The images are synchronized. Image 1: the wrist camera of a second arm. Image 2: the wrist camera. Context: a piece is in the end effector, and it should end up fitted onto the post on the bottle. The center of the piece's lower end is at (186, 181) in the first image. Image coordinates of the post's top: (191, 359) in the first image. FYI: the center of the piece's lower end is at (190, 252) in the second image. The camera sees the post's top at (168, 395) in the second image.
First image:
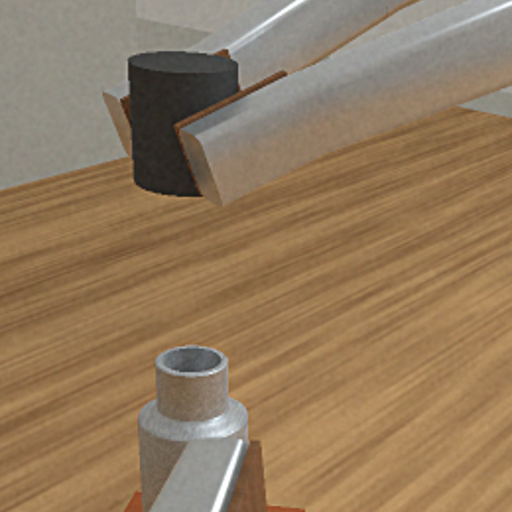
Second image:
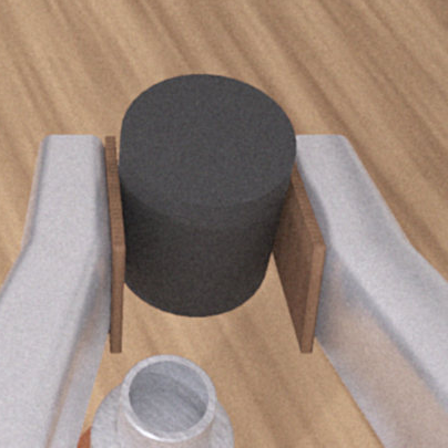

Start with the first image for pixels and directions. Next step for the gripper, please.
It's lined up and straight, so guide it straight on.
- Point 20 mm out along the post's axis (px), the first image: (189, 280)
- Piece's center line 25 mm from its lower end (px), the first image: (183, 65)
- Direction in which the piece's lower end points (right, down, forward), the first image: [-0.08, 0.88, 0.47]
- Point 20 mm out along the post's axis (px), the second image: (177, 334)
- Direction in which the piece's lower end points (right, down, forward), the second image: [0.00, 0.66, 0.75]
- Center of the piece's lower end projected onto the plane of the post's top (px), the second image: (168, 397)
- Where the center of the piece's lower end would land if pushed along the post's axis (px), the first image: (192, 359)
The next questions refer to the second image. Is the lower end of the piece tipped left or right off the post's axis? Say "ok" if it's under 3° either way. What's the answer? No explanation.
ok
